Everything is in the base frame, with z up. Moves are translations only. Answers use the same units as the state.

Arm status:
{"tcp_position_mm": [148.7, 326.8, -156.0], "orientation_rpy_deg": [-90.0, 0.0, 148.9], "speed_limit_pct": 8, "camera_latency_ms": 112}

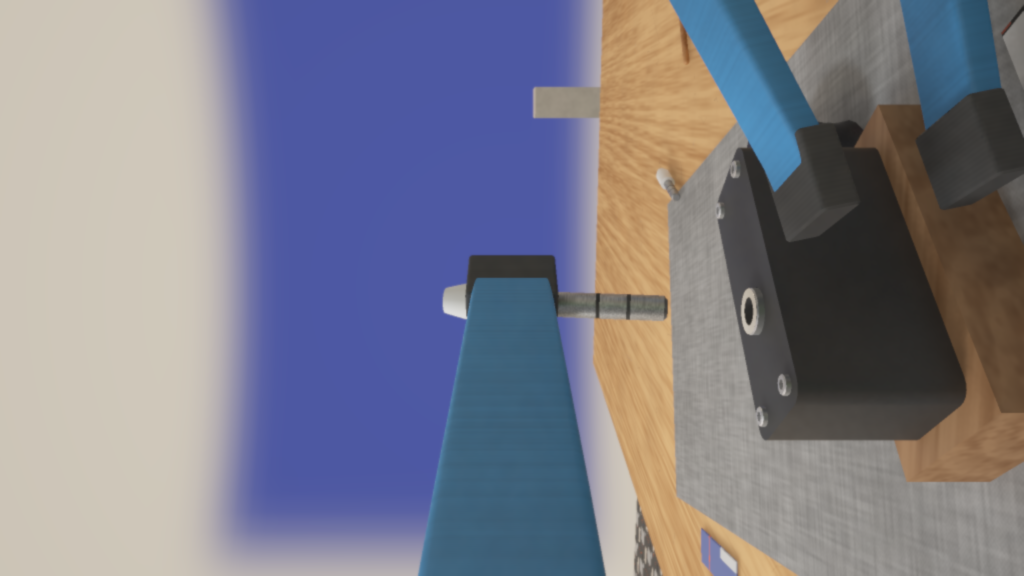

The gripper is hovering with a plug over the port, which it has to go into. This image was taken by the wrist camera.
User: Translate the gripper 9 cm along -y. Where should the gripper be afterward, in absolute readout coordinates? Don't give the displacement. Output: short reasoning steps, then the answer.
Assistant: Now at [148.7, 326.8, -156.0]
Move by [0.0, -90.0, 0.0]
x: 148.7 + 0.0 = 148.7
y: 326.8 - 90.0 = 236.8
z: -156.0 + 0.0 = -156.0
=> [148.7, 236.8, -156.0]
